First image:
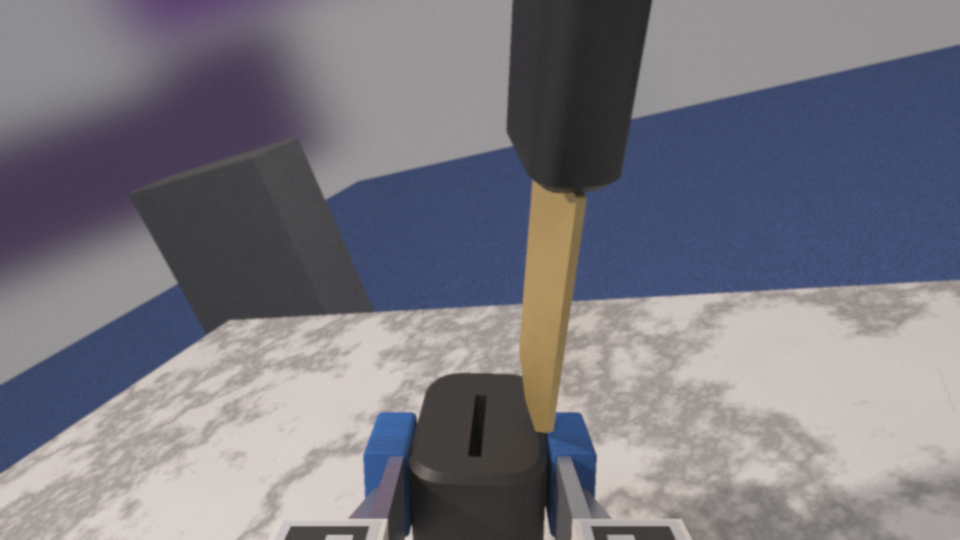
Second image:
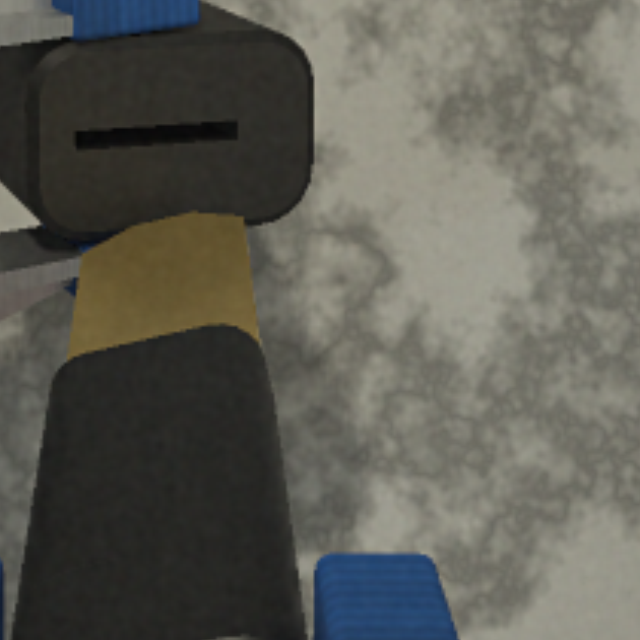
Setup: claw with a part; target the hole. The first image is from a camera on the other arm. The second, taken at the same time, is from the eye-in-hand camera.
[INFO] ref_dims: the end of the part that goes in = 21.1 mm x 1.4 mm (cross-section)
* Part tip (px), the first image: (532, 415)
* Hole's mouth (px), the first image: (478, 423)
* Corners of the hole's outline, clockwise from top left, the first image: (475, 395), (486, 395), (481, 456), (467, 456)
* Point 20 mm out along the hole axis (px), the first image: (477, 336)
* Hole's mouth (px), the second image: (157, 135)
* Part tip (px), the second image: (163, 221)
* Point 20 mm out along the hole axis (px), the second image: (206, 168)
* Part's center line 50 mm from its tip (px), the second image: (162, 361)
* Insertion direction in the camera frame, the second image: [-0.28, -0.21, 0.94]
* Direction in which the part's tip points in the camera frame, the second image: [0.02, -0.26, 0.96]
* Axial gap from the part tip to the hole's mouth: 2 mm
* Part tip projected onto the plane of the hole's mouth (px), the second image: (158, 217)
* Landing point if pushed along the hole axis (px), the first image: (531, 424)
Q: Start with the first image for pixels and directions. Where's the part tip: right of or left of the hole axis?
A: Right
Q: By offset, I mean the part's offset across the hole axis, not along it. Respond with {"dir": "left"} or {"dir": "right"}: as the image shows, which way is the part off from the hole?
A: {"dir": "right"}
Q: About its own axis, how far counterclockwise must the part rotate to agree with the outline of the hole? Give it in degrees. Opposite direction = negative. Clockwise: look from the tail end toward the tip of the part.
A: -14
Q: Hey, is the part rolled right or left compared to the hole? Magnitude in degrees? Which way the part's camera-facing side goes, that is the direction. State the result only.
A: Right, 14 deg
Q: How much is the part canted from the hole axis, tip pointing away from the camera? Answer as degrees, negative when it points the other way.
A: 18
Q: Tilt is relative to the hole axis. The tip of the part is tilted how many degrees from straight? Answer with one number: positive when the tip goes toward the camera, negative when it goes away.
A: -18°
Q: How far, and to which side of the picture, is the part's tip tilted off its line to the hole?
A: 2° to the left
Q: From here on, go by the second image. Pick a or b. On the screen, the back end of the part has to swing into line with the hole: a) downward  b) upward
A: b
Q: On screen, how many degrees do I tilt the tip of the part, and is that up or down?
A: 3°, down
